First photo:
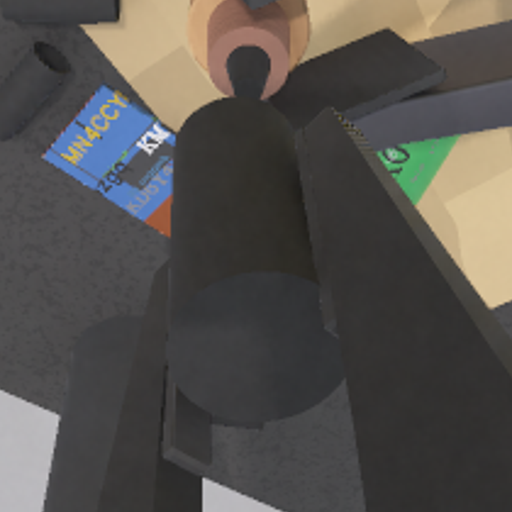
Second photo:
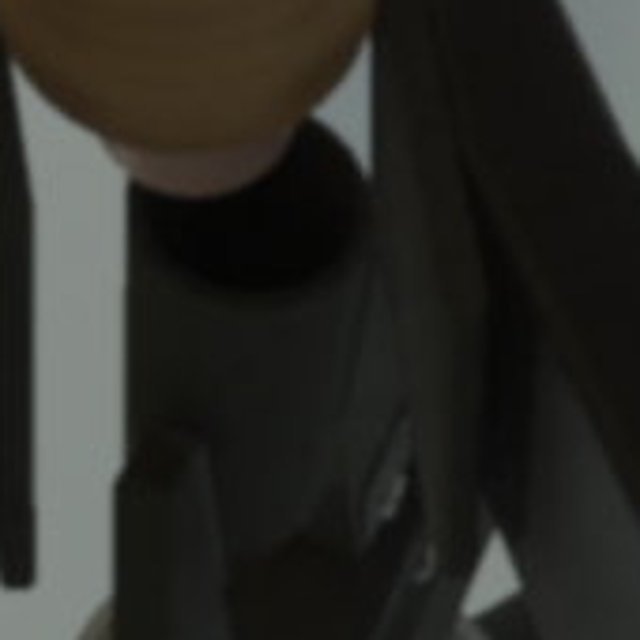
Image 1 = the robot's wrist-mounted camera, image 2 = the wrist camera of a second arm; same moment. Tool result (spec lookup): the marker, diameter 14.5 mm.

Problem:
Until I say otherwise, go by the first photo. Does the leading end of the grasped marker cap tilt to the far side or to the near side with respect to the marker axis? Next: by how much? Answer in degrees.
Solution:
5.9° to the far side

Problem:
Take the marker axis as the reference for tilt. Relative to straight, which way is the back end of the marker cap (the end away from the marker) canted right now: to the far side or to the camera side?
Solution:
Camera side

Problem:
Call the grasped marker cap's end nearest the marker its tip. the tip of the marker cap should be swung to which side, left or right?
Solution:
right

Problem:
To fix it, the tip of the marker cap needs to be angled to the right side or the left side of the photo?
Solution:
It needs to be angled to the right side.

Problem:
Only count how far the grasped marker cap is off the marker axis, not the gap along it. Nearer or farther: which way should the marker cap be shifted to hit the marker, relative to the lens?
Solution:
Nearer

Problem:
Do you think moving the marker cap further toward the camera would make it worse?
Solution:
No

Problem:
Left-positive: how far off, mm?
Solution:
1.7 mm
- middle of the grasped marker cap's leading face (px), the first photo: (235, 154)
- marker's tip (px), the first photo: (248, 91)
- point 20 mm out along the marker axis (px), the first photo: (248, 160)
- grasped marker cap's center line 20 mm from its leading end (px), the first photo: (244, 225)
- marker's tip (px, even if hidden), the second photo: (197, 164)
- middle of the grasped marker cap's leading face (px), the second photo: (248, 196)
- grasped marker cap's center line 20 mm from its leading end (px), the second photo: (235, 327)
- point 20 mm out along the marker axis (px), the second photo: (208, 283)
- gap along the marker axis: 11.7 mm
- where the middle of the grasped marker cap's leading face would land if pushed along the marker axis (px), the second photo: (245, 121)
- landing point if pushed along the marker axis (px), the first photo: (236, 115)

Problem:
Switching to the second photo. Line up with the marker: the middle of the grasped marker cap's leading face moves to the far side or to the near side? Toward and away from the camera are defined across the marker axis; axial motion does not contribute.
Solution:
near side

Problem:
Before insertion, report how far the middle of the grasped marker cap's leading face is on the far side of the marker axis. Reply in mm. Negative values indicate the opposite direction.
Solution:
3.0
